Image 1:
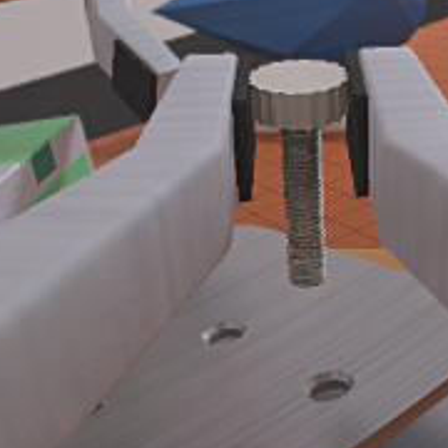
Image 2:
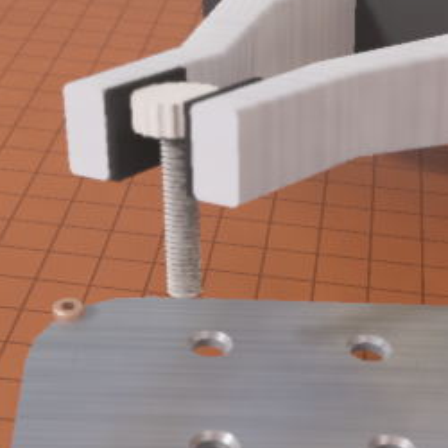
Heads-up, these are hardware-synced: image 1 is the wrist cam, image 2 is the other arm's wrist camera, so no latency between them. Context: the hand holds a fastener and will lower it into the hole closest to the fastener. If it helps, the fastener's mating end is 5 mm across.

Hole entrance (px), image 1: (327, 386)
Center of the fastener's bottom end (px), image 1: (307, 278)
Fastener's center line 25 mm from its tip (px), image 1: (299, 100)
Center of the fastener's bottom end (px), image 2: (184, 291)
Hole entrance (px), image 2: (209, 343)
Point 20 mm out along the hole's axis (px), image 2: (217, 228)
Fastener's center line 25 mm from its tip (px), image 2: (177, 116)
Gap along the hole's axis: 12.7 mm
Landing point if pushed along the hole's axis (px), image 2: (181, 363)
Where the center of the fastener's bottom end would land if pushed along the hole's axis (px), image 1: (326, 358)
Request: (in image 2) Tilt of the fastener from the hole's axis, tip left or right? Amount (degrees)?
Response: Right, 5 degrees
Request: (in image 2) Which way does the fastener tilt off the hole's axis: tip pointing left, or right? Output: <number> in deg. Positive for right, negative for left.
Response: 5
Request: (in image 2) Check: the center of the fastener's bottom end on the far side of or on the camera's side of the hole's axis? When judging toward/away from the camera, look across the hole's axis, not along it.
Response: Camera's side
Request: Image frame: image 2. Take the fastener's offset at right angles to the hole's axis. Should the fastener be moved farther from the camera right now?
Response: Yes
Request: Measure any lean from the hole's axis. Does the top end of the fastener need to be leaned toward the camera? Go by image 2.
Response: Yes
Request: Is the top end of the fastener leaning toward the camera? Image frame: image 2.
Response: No
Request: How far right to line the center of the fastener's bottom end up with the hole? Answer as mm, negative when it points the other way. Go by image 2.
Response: 4.1
